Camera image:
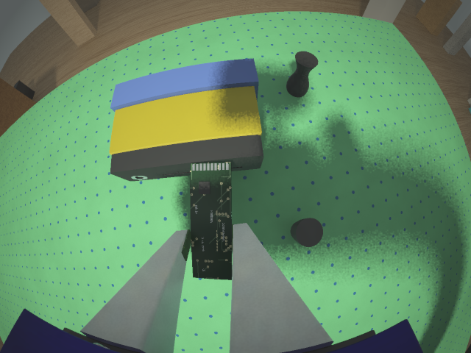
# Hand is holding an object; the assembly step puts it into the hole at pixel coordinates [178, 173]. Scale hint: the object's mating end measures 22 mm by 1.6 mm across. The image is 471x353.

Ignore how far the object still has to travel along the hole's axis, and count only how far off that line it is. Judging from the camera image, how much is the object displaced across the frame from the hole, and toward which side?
18.6 mm toward the right

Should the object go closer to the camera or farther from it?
Farther

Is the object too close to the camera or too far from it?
Too close

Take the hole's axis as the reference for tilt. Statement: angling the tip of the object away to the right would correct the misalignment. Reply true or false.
false

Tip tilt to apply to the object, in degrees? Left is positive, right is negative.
+3°

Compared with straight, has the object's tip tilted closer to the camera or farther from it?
Closer to the camera.

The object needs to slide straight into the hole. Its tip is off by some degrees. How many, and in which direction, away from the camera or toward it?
9 degrees, toward the camera.
